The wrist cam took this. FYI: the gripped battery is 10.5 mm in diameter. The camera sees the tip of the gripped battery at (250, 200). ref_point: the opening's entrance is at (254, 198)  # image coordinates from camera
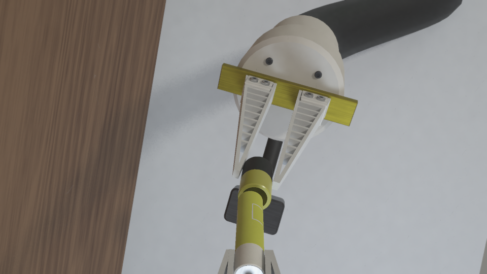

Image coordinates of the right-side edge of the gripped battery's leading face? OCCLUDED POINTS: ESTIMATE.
(262, 202)
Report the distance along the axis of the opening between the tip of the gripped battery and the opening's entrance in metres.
0.0042 m
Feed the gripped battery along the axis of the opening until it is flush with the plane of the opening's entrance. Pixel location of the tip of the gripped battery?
(251, 195)
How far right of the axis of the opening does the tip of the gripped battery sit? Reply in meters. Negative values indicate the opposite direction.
-0.0016
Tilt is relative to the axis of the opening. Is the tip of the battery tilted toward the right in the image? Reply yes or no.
no
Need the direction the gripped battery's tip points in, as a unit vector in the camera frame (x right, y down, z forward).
[0.02, -0.44, 0.90]
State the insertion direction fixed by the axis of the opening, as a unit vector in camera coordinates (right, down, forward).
[0.09, -0.45, 0.89]
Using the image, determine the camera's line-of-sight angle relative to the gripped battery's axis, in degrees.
34 degrees
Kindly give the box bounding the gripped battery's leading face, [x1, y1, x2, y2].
[238, 190, 262, 210]
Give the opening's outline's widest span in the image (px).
26 px
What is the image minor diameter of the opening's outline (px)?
21 px
